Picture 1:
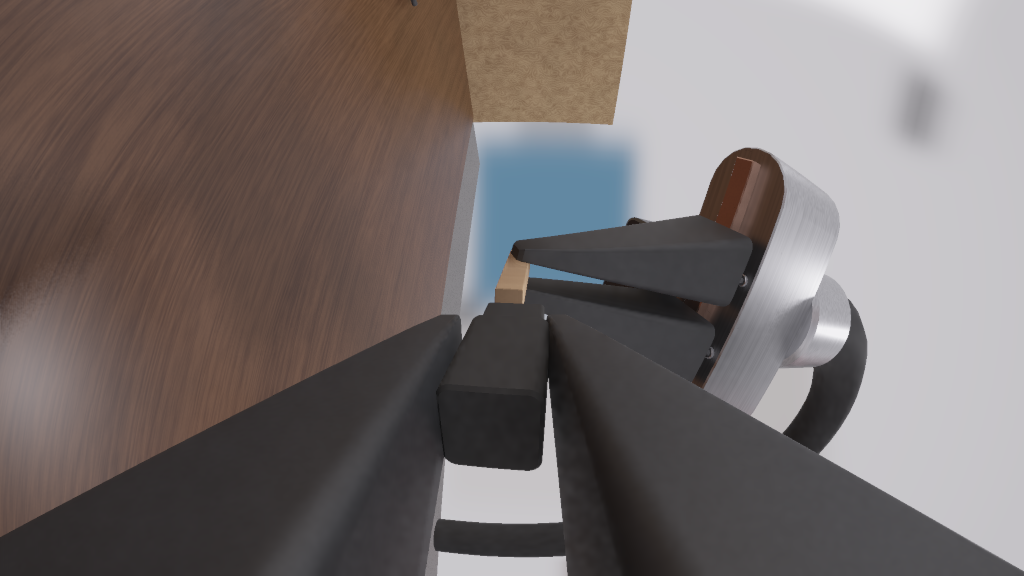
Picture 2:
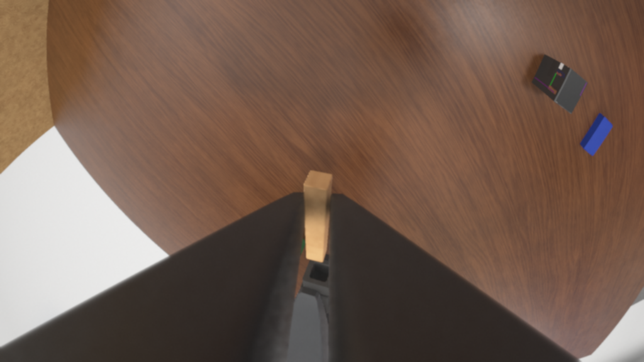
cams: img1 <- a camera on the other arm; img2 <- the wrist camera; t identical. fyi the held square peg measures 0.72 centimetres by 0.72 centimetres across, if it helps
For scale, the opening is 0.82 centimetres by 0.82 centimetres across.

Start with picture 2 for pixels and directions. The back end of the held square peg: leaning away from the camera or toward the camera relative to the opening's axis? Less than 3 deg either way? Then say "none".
none
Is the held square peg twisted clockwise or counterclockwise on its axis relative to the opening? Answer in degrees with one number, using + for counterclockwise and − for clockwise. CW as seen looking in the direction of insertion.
2
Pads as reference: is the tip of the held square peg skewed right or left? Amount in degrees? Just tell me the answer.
Left, 1 deg
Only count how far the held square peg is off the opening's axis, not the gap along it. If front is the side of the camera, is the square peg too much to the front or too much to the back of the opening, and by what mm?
Too much to the back, 3.6 mm.
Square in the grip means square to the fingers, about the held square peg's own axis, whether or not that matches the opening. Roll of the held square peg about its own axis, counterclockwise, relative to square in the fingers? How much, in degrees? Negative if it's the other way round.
-13
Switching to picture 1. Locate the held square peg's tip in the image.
(508, 302)
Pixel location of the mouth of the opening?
(515, 329)
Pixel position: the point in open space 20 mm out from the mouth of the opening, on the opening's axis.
(523, 299)
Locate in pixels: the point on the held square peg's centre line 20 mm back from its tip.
(515, 278)
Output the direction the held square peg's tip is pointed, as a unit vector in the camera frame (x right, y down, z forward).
[-0.08, 0.32, -0.95]
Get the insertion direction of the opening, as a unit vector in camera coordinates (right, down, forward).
[-0.11, 0.32, -0.94]
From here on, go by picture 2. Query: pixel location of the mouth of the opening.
(320, 271)
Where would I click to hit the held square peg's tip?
(316, 253)
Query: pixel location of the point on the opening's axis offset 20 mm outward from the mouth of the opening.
(321, 249)
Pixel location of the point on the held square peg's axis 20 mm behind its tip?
(317, 225)
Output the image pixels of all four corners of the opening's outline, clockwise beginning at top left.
(314, 261), (331, 266), (326, 282), (308, 276)
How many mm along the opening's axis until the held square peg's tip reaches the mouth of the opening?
10.6 mm
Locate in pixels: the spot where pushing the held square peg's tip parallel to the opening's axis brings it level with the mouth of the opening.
(316, 264)
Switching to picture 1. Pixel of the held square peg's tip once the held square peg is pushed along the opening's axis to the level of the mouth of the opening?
(503, 318)
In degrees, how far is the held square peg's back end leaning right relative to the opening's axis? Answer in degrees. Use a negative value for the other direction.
-1
